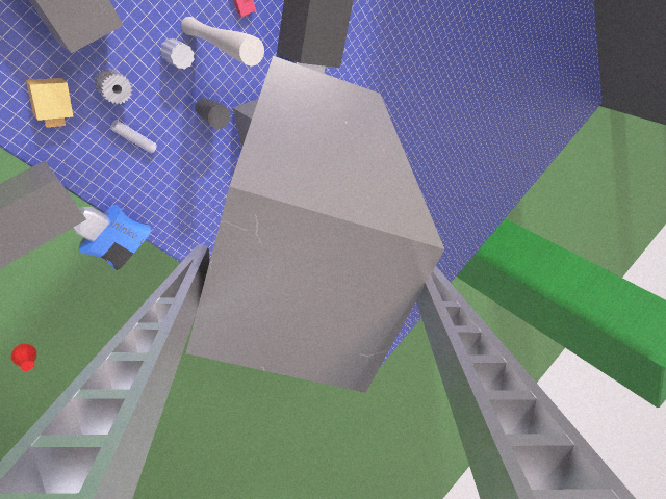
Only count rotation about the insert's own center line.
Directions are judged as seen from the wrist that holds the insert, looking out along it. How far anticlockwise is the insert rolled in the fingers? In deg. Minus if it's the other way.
-16.7

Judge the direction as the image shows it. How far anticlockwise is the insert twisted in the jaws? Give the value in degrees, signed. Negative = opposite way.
-16.7

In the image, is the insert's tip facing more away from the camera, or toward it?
away
